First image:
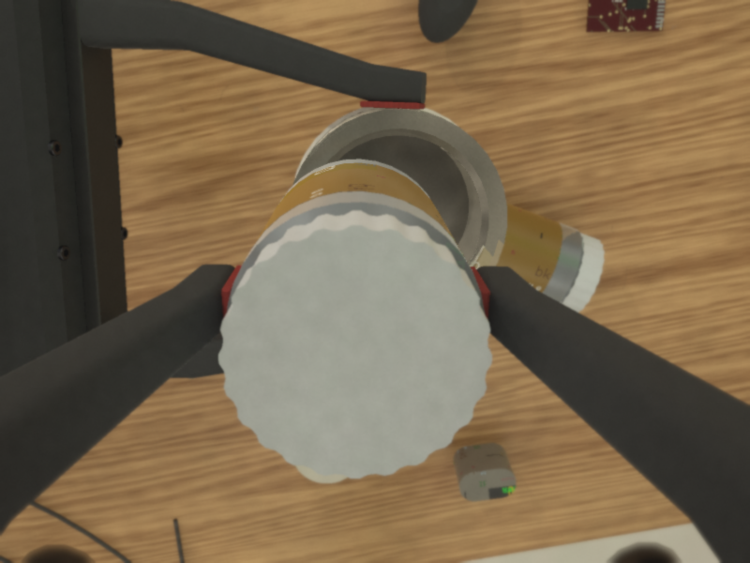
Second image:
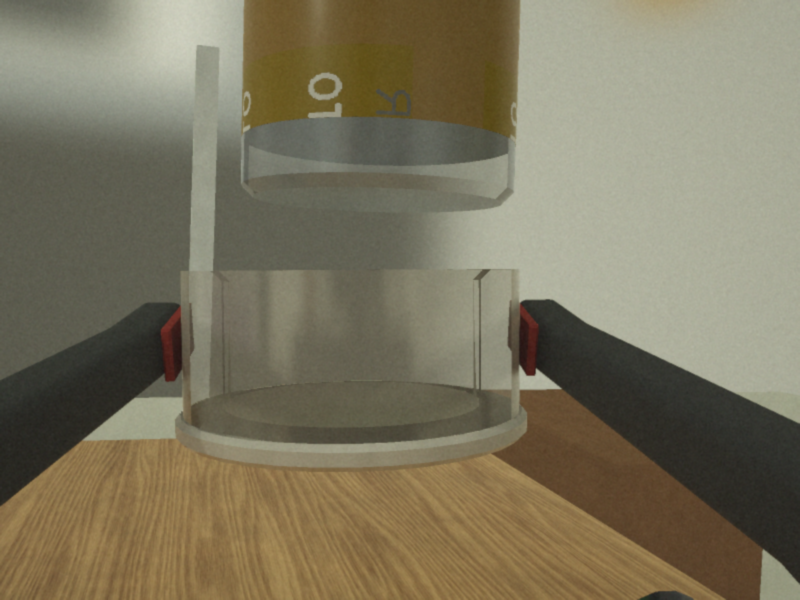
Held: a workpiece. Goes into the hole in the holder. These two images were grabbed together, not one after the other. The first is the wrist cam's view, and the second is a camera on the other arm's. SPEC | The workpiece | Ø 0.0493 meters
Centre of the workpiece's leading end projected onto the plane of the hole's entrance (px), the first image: (356, 237)
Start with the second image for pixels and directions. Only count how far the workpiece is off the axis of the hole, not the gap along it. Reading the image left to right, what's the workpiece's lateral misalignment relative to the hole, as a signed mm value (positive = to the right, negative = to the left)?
+5 mm
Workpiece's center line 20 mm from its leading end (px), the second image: (380, 91)
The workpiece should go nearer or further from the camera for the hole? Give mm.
Further, 12 mm.
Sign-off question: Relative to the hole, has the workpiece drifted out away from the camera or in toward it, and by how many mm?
In toward the camera, 12 mm
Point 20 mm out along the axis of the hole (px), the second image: (351, 169)
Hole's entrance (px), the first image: (397, 222)
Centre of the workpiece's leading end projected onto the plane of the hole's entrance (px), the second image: (378, 269)
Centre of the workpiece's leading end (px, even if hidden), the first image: (356, 246)
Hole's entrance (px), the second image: (352, 270)
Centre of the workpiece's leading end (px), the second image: (378, 201)
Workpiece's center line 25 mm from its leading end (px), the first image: (356, 270)
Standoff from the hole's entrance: 12 mm
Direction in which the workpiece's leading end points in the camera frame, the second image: [-0.03, 1.00, 0.04]
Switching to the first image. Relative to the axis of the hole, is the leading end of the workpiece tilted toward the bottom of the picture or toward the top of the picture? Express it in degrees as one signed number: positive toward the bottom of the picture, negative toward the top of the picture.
-2
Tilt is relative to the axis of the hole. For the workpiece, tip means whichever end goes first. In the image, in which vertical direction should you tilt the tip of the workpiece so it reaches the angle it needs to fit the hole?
Down
